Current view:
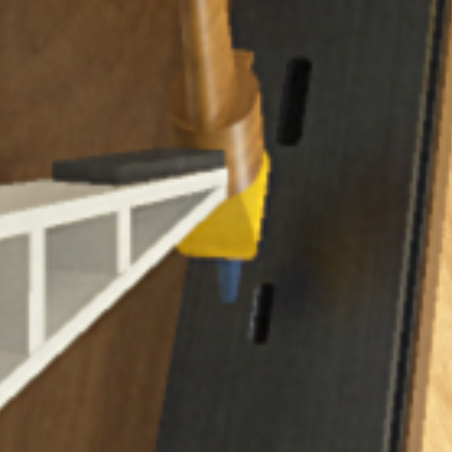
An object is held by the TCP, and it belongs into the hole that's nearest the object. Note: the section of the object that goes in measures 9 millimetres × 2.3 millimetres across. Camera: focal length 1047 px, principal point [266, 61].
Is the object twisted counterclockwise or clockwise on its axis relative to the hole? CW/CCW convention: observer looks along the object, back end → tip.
Counterclockwise
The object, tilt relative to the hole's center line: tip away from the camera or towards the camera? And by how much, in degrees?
Away, 2 degrees
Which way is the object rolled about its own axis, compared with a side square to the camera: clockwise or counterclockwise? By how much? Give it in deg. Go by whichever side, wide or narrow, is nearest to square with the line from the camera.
Clockwise, 12 degrees
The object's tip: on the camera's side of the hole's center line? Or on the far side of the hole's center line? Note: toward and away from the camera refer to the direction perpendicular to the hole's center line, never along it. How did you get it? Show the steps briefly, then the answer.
Tip at [231, 280], hole at [262, 312]
Gap along the axis ≈ 10.3 mm
Pushed straight in, it lands at [255, 290]
Its miss has a component of 14.1 px away from the camera
Scale that way ≈ 5.84 px/mm
Offset = 14.1 / 5.84 = 2.4 mm
So: Far side
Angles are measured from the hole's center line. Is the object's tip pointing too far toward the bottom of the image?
Yes
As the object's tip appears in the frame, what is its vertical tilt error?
Tip tilted down
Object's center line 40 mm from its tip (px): [209, 71]
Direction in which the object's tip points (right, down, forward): [0.05, 0.79, 0.61]
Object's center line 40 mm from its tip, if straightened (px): [104, 224]
